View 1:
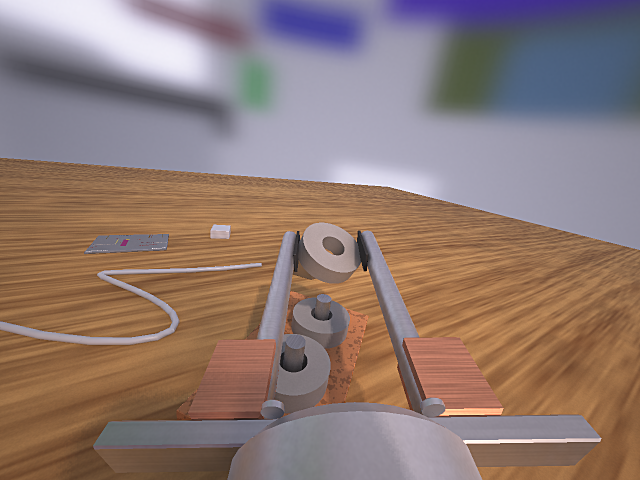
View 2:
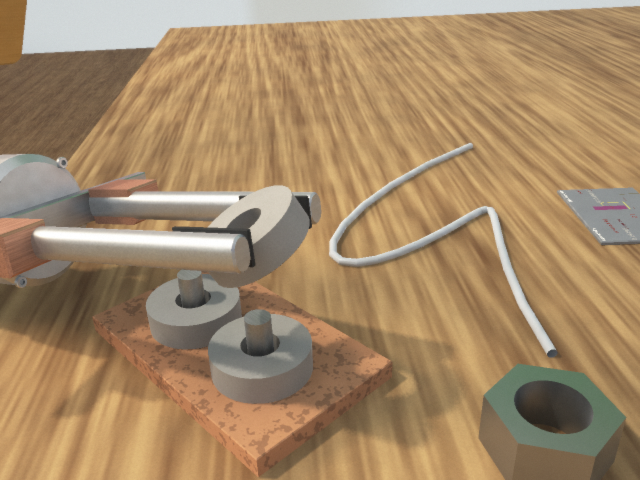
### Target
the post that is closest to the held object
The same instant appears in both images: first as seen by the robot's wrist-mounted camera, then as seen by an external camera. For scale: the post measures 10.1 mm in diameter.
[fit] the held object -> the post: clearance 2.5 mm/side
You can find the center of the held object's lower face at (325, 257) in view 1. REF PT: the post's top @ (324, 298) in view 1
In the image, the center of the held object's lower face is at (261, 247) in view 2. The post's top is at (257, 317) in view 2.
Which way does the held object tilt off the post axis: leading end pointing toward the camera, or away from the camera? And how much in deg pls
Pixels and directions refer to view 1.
23 degrees away

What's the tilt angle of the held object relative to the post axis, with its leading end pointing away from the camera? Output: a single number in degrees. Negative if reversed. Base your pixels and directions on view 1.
23

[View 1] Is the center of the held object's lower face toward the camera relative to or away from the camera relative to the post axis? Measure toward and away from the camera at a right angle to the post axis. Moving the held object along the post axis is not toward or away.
Away

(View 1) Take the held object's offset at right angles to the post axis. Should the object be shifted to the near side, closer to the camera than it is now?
Yes

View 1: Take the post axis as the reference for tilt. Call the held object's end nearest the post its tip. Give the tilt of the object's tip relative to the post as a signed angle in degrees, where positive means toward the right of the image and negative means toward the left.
-17°
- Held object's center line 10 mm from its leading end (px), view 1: (332, 247)
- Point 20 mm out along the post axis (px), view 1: (328, 271)
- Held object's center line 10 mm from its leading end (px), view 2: (246, 226)
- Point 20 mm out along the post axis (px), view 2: (252, 271)
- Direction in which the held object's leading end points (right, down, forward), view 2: [0.50, 0.73, 0.46]
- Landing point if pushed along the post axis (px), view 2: (267, 314)
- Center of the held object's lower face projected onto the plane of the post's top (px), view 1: (319, 295)
